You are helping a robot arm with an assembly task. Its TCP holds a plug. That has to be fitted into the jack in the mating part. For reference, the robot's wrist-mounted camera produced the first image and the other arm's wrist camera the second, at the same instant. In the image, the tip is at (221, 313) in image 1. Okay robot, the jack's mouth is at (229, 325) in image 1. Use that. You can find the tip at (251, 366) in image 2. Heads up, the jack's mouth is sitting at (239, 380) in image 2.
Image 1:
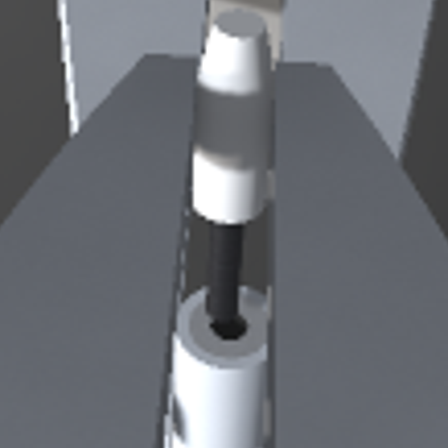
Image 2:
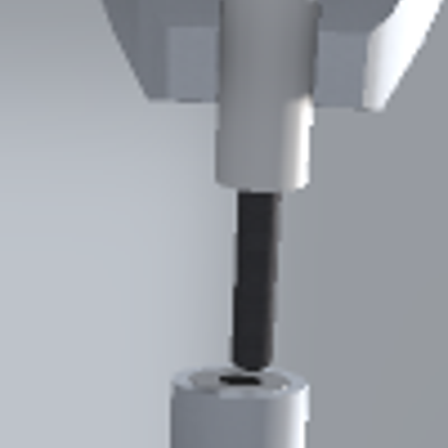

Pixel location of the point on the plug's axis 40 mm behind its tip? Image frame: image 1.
(239, 37)
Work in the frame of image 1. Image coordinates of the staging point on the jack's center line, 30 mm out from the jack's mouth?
(241, 151)
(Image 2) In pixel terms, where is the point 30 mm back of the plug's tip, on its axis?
(267, 44)
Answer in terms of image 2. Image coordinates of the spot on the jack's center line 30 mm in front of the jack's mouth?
(255, 56)
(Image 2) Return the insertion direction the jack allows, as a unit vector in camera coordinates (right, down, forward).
[-0.03, 0.93, 0.38]
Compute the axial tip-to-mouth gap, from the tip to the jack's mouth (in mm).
1.6 mm
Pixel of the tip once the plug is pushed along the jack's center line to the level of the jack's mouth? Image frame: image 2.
(250, 382)
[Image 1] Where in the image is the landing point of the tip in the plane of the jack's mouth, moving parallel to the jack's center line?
(221, 321)
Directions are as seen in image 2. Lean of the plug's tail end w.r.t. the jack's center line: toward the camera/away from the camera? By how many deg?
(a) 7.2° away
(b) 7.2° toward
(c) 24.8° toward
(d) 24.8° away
b
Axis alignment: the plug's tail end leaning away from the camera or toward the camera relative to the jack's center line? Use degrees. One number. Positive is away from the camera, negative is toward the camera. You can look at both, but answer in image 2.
-7.2
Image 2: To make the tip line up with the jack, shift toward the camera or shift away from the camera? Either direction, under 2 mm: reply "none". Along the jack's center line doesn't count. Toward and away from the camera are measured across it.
none
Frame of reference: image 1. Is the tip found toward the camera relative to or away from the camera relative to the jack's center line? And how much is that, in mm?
Away, 0.6 mm
